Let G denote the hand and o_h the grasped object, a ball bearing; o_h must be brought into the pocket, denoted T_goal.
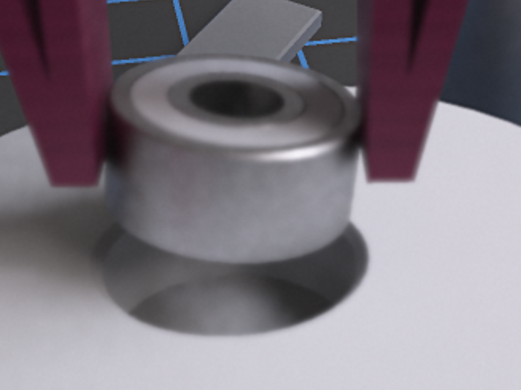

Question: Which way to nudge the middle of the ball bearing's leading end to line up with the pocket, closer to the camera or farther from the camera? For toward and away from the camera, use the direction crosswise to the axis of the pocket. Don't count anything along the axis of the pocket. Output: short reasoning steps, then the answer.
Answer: Leading end at (228, 196), pocket at (229, 253)
Gap along the axis ≈ 3.9 mm
Pushed straight in, it lands at (229, 234)
Its miss has a component of 18.8 px farther from the camera
Scale that way ≈ 5.83 px/mm
Offset = 18.8 / 5.83 = 3.2 mm
Answer: closer
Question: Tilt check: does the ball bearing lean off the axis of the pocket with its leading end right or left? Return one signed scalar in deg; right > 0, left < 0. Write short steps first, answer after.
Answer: Leading end at (228, 196)
10 mm back along its center line: (237, 94)
If it were straight, that would be at (224, 94)
The difference has a component of 12.9 px right
At about 11.64 px/mm, that's 12.9 / 11.64 = 1.1 mm
Its back end leans asin(1.1 / 10) = 6° that way, so its leading end points left
Answer: -6
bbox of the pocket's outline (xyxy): [101, 191, 357, 329]
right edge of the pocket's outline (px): (356, 248)
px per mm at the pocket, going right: 11.3
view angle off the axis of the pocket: 58°
